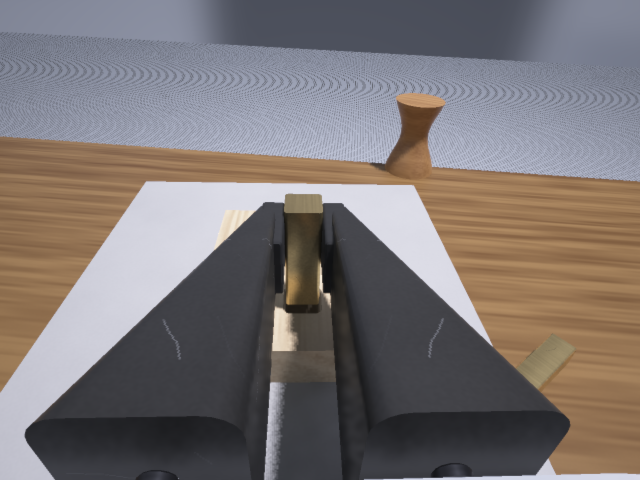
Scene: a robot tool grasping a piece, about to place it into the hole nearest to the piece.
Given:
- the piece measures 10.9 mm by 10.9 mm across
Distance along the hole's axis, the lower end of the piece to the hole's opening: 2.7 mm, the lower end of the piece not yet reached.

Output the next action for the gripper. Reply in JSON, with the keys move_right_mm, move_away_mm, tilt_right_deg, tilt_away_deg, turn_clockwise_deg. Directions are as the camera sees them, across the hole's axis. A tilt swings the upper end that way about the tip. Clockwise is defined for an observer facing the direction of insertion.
{"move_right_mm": 0.0, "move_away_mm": -0.3, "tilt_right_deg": 0, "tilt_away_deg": 0, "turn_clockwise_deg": 0}
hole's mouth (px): (302, 299)
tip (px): (302, 293)
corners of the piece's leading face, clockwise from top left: (286, 282), (318, 282), (319, 304), (285, 304)
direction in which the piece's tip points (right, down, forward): [-0.03, 0.81, 0.58]
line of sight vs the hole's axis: 46°
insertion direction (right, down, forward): [-0.04, 0.81, 0.58]
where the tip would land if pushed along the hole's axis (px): (302, 298)
